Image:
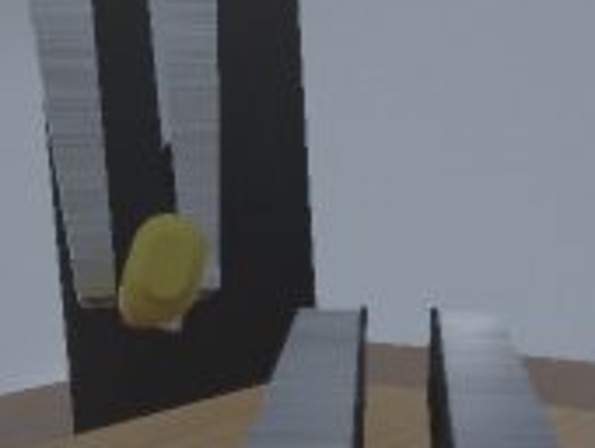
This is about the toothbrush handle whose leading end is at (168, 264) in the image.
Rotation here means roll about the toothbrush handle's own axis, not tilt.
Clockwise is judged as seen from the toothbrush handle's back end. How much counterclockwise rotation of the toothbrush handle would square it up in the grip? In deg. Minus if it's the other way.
-19
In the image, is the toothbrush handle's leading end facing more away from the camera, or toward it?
Toward
